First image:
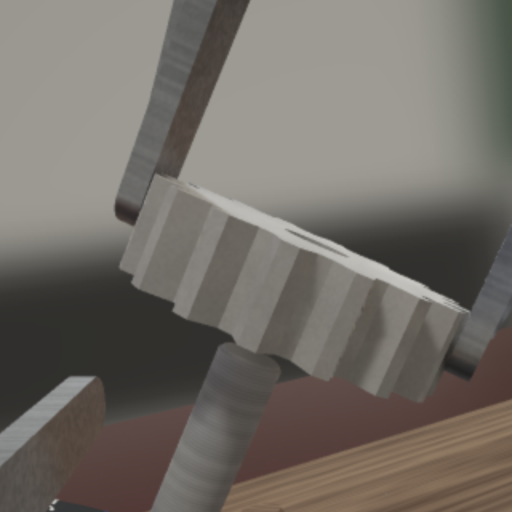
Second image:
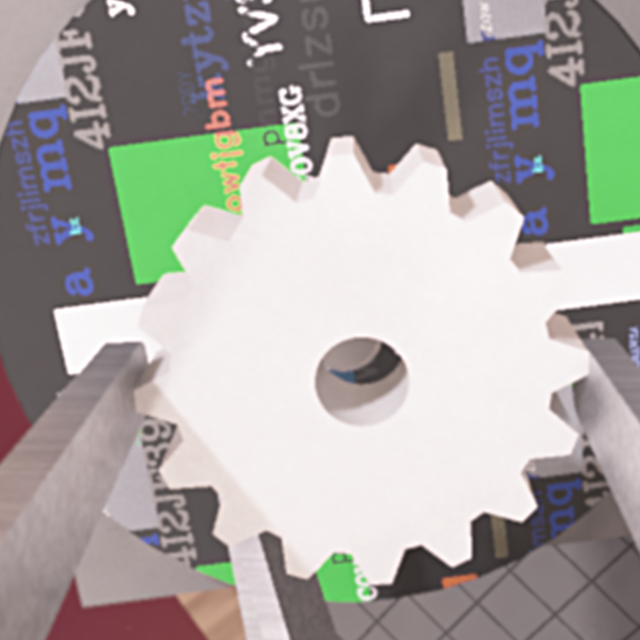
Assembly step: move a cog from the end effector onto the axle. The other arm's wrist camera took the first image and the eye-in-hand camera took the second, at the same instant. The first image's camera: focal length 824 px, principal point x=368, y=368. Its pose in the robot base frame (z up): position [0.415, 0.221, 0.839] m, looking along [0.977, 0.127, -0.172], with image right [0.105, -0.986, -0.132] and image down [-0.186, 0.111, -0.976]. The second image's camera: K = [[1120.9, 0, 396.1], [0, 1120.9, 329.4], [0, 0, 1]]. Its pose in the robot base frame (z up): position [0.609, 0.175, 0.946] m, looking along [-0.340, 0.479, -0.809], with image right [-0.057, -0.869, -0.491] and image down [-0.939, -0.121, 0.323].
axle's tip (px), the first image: x=251, y=354
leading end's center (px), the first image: x=281, y=327
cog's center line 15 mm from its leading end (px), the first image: x=315, y=247
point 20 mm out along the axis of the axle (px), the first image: x=296, y=248
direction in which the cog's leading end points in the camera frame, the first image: [-0.41, 0.90, 0.16]
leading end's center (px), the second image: x=361, y=343
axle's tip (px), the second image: x=342, y=335
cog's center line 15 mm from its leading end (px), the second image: x=362, y=379
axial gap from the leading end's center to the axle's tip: 6 mm
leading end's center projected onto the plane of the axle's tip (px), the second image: x=361, y=330
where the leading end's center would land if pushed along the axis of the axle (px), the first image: x=267, y=360
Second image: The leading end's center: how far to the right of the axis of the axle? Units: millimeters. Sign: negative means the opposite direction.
3
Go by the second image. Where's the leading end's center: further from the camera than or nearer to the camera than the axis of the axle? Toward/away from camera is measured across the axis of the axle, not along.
nearer
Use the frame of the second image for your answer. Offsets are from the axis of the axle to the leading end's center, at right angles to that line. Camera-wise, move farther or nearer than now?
Farther
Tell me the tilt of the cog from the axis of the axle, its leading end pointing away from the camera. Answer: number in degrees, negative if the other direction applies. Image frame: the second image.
0
